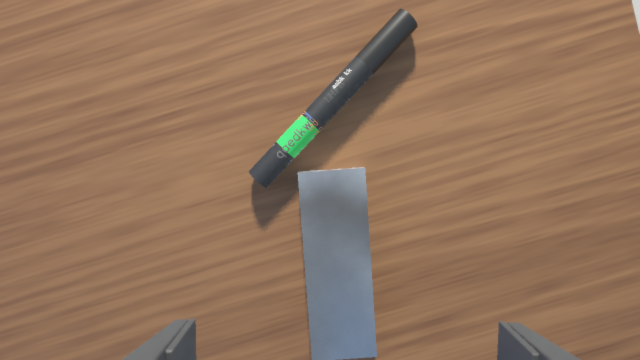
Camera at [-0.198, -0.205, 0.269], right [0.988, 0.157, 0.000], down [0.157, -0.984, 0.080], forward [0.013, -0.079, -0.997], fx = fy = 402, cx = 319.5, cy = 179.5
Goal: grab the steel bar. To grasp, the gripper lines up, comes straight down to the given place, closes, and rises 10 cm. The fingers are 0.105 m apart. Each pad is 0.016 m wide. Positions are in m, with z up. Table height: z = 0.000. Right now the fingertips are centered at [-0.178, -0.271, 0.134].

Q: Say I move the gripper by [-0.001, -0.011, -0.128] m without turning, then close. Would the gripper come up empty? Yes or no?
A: No

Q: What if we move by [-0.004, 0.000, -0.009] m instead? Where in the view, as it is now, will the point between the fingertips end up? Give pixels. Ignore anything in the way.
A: [334, 328]
